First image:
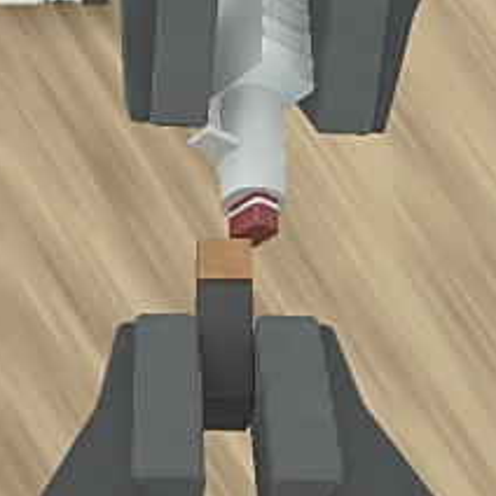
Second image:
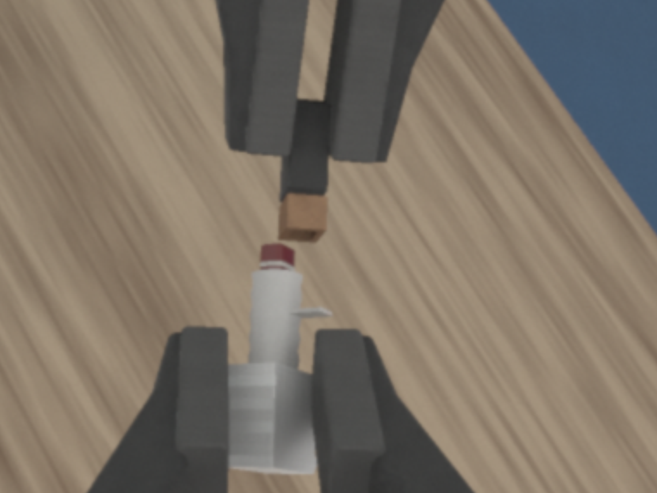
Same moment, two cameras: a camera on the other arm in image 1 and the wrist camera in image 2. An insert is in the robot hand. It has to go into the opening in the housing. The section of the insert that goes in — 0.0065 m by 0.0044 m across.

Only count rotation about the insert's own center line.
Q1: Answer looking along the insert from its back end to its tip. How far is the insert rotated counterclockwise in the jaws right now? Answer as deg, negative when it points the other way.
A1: +31.3

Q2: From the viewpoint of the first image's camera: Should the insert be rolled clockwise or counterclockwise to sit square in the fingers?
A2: counterclockwise
